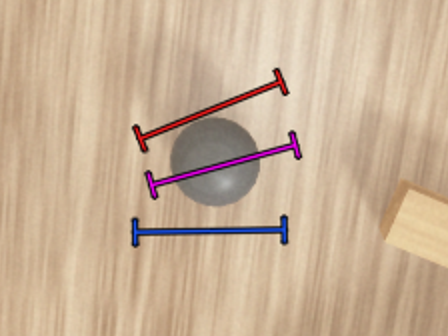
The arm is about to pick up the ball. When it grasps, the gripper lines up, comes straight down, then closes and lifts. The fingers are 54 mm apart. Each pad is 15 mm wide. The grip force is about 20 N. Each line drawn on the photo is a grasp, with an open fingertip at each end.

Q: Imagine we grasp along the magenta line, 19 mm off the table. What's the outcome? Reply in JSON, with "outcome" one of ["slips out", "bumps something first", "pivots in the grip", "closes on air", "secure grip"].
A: {"outcome": "secure grip"}
